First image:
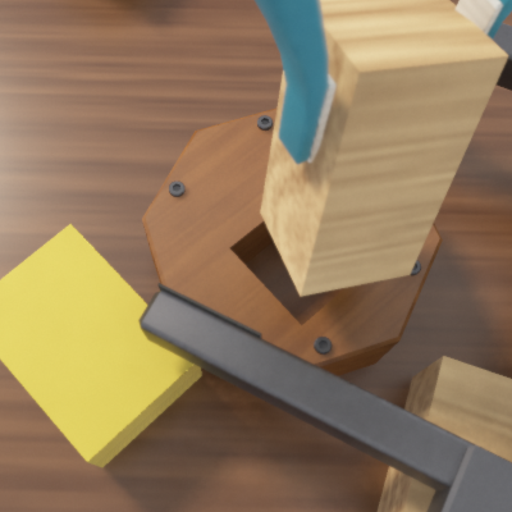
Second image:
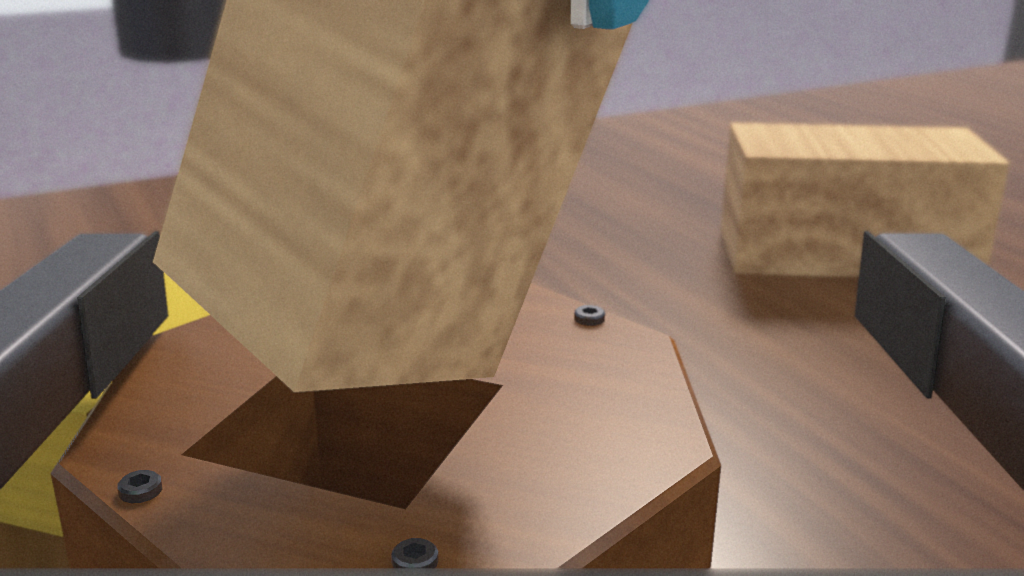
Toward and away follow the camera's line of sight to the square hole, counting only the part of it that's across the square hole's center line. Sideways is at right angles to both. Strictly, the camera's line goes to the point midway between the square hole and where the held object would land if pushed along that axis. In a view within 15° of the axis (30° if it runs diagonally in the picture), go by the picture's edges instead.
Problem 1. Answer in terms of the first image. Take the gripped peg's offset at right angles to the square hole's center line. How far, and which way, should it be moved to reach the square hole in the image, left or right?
5.7 mm left
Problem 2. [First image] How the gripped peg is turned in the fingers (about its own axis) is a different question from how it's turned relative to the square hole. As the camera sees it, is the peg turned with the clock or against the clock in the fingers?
with
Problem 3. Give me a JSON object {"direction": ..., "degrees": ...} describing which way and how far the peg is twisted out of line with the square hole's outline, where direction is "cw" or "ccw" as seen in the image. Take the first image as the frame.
{"direction": "cw", "degrees": 25}
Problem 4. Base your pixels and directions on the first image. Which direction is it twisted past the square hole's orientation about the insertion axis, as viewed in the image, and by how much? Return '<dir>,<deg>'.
clockwise,25
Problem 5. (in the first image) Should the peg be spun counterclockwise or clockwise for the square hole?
Counterclockwise
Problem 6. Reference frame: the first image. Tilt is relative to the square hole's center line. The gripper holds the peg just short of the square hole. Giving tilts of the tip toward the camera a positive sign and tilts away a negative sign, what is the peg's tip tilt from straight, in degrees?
+21°
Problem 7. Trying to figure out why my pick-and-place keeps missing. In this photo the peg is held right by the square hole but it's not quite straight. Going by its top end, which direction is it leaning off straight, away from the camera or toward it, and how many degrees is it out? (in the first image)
Away from the camera, 21°
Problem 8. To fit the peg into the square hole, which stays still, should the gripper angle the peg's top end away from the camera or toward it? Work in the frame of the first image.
Angle the top end 21 degrees toward the camera.
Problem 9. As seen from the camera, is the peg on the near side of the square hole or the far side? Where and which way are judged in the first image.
near
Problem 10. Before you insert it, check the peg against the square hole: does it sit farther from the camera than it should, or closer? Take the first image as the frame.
Closer
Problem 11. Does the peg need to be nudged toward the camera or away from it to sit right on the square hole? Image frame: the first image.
Away from it
